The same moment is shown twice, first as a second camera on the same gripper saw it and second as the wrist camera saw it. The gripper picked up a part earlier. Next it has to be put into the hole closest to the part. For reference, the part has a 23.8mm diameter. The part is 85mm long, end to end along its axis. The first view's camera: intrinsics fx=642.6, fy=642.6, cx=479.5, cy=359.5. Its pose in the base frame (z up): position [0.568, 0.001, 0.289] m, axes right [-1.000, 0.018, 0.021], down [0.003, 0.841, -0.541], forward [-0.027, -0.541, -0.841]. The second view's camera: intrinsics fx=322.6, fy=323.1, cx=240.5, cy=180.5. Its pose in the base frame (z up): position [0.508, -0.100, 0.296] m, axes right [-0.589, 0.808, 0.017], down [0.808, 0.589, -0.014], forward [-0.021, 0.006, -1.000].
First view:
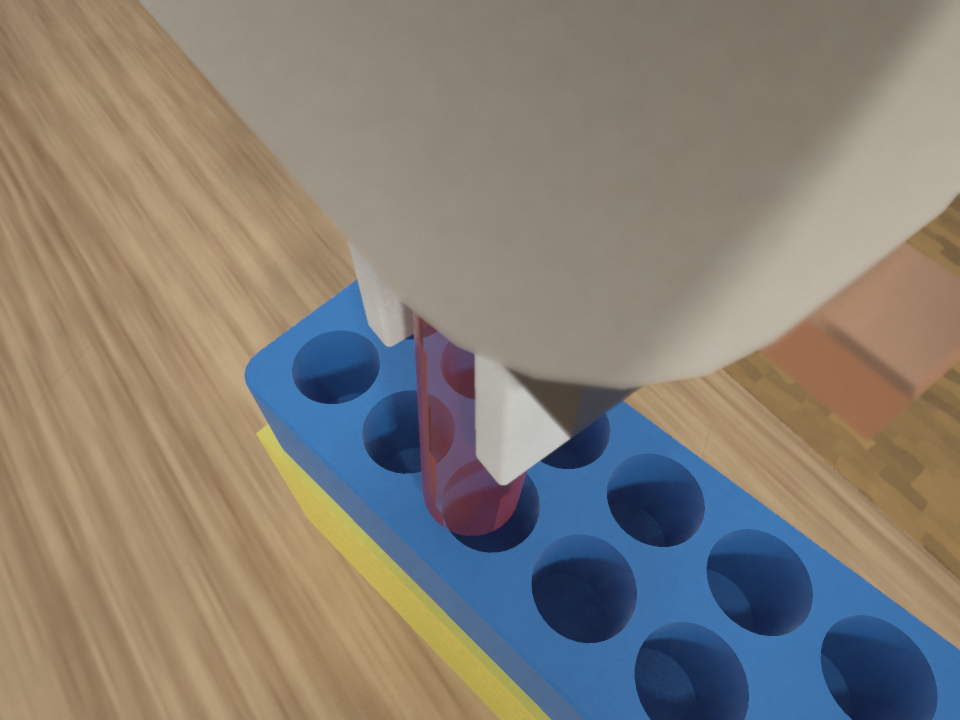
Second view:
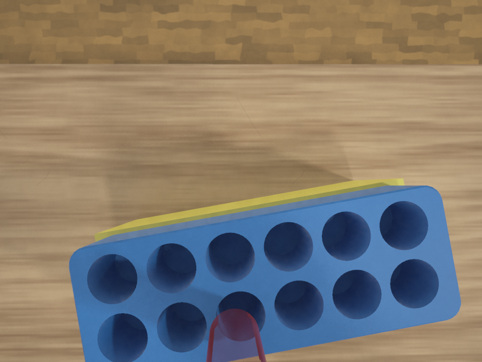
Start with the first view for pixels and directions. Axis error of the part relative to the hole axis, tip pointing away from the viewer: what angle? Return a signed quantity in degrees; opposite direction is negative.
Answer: 0
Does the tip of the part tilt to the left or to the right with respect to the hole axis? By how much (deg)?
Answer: Left, 2°
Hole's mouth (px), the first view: (490, 503)
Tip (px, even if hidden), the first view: (470, 489)
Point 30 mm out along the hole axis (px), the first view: (495, 455)
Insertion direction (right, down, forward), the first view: [-0.02, 0.54, 0.84]
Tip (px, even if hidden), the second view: (234, 332)
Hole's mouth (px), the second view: (240, 316)
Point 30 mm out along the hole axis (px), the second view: (241, 345)
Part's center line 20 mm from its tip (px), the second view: (235, 353)
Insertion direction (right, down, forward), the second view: [-0.02, 0.01, 1.00]
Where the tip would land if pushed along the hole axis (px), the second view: (234, 324)
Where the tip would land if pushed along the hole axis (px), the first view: (470, 502)
